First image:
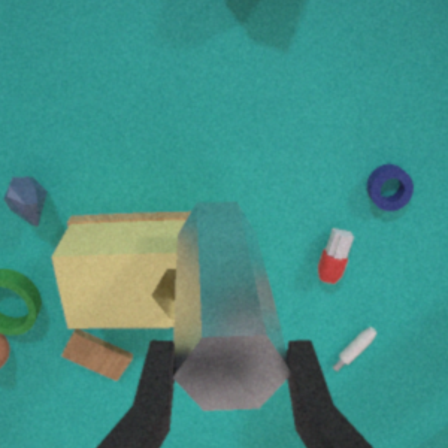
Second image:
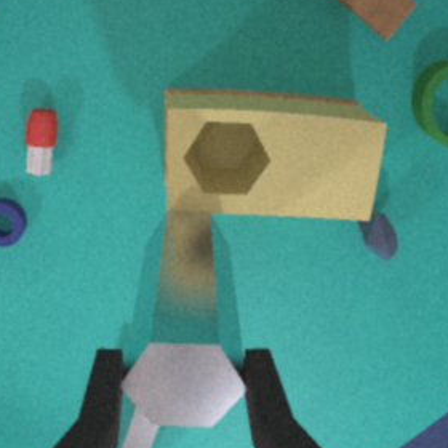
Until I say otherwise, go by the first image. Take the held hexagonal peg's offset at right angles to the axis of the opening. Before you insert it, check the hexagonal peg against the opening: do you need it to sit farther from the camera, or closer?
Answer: Farther

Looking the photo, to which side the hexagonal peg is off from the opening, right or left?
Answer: Right

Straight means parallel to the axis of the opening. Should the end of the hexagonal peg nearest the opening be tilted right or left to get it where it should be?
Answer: right
